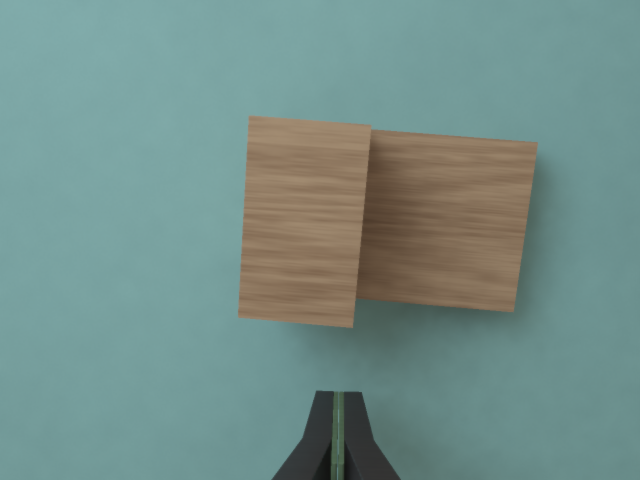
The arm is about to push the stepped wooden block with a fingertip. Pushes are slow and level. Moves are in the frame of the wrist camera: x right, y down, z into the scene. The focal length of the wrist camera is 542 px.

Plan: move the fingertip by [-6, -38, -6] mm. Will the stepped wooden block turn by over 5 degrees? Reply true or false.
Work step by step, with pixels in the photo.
The push goes from [338, 411] to [316, 275].
In the photo, it goes mostly up.
The center of mass is at [354, 216].
The push's line passes left of the center of mass.
Pushing up, left of the center of mass, turns it clockwise.
Answer: true
